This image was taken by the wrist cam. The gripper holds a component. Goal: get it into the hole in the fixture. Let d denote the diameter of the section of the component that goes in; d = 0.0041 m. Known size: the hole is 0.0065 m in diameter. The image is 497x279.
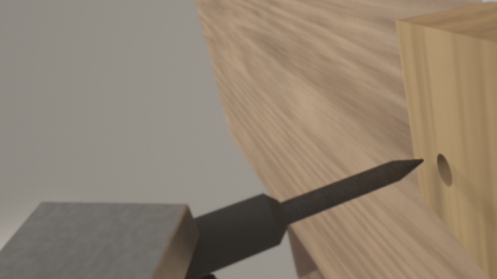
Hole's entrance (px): [444, 170]
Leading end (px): [423, 160]
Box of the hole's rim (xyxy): [437, 153, 452, 186]
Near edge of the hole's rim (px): [450, 168]
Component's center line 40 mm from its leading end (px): [215, 240]
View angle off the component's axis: 64°
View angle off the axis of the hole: 70°
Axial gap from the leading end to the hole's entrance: 3 mm
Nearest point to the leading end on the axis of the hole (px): [431, 173]
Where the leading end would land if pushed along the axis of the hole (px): [435, 156]
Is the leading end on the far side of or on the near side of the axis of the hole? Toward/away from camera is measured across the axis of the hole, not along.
Far side
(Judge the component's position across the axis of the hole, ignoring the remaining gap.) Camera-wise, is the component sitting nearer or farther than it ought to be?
farther
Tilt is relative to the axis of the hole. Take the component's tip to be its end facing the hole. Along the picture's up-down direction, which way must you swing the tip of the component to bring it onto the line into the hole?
Downward
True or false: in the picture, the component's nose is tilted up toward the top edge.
True
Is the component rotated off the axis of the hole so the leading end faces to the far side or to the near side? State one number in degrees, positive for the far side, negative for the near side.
9
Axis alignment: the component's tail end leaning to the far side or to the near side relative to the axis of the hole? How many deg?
Near side, 9°
